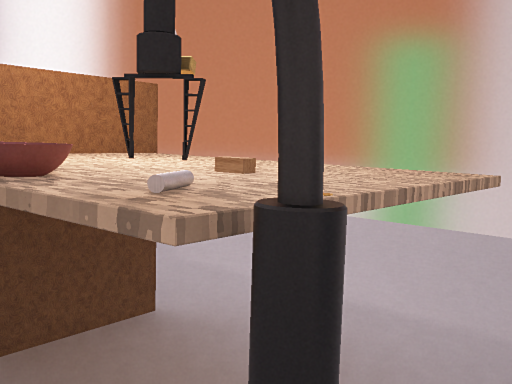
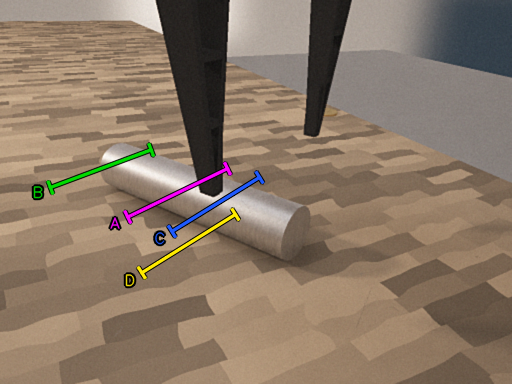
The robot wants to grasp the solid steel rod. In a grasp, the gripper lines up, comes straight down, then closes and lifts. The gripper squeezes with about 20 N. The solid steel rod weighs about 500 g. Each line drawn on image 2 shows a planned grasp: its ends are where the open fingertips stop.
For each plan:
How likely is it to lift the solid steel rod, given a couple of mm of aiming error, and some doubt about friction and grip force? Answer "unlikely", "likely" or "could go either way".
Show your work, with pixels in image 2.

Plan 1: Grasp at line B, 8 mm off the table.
Open fingertips: (50, 187) and (151, 149)
Way in: clear.
Between the pads: nothing. They close 10 mm to the side of it.
Answer: unlikely
